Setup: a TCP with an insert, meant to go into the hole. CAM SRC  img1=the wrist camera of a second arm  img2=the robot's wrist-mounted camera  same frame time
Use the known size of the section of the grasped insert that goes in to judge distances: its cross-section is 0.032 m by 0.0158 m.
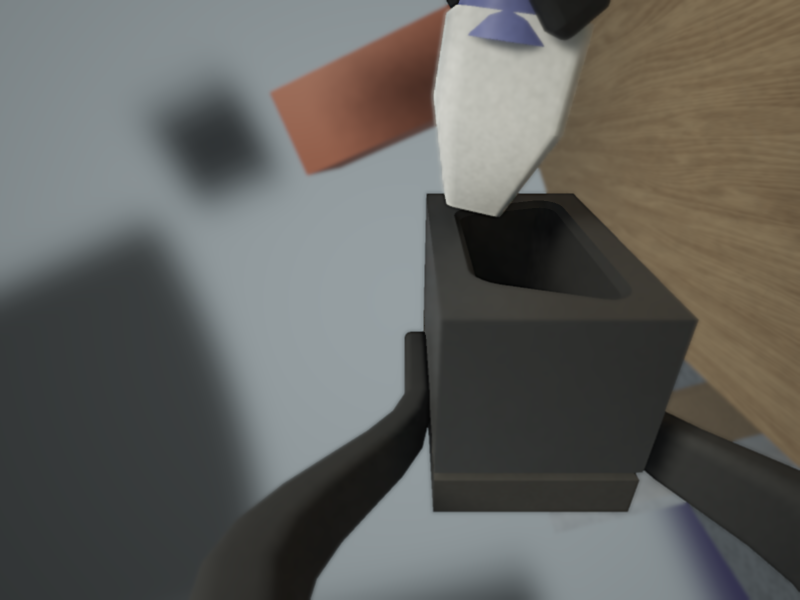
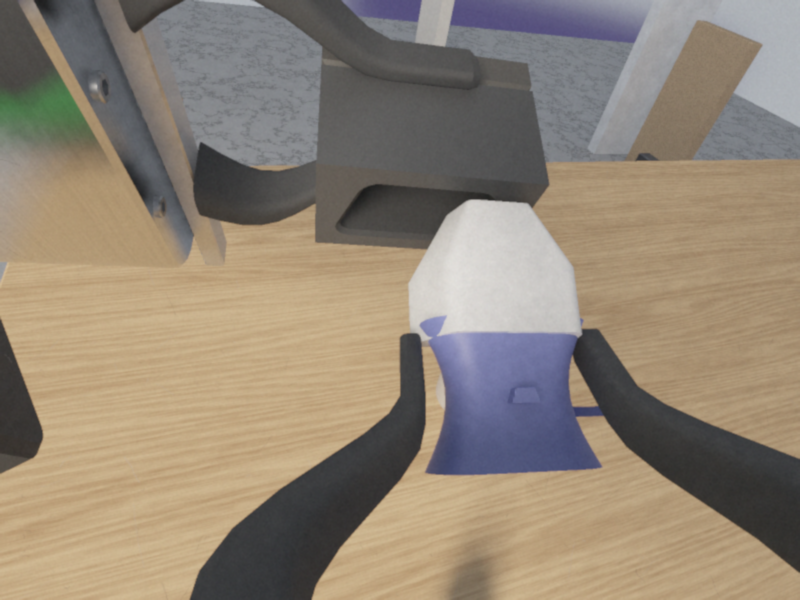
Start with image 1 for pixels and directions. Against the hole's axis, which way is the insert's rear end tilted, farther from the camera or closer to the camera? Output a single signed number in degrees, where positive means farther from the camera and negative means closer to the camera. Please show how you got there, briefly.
If it were straight, the insert would be seen about 72° from end-on
It's seen about 75° from end-on
Its rear end leans 75 - 72 = 3° farther from the camera, so its tip points closer to the camera
So: 3
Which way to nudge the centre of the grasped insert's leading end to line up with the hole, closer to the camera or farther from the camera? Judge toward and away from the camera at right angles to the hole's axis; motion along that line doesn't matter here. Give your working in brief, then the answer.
Image 1: tip at [469, 197], hole at [525, 239]
Image 2: tip at [492, 211], hole at [422, 216]
Let g be the gap along the axis, d the offset away from image 1's camera, and s the offset to the right in image 1
s ≈ -9.2 mm
In image 1 it looks 6.0 mm out along the axis: 0.93 g + 0.38 d + 0.03 s = 6.0
In image 2 it looks 13.9 mm across the axis (right is positive): 0.91 d - 0.43 s = 13.9
Solving: g = 2.3 mm, d = 10.9 mm
So: Closer
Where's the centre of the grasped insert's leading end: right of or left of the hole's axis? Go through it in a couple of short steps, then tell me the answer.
Tip at [469, 197], hole at [525, 239]
Gap along the axis ≈ 2.2 mm
Pushed straight in, it lands at [468, 210]
Its miss has a component of 59.4 px left
Scale that way ≈ 6.45 px/mm
Offset = 59.4 / 6.45 = 9.2 mm
So: Left
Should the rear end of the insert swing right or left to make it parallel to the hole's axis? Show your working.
Tip at [469, 197]
20 mm back along its center line: [496, 64]
If it were straight, that would be at [478, 63]
The difference has a component of 17.9 px right
At about 6.93 px/mm, that's 17.9 / 6.93 = 2.6 mm
Its rear end leans asin(2.6 / 20) = 7° that way, so its tip points left
So: Left
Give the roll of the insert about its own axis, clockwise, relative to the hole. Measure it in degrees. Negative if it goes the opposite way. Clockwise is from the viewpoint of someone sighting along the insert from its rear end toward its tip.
1
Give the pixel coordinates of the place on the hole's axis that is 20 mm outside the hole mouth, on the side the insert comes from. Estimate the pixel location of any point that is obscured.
[545, 90]
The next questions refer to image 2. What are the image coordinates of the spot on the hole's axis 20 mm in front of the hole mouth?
[426, 304]
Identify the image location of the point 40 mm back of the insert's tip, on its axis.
[509, 419]
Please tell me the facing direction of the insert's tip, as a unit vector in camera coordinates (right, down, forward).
[-0.03, -0.96, 0.26]
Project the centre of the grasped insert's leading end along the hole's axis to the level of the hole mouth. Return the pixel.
[491, 201]
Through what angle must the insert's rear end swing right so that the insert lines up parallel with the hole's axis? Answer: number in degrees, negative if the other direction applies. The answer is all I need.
1
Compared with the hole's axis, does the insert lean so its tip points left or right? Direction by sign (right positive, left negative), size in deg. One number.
1
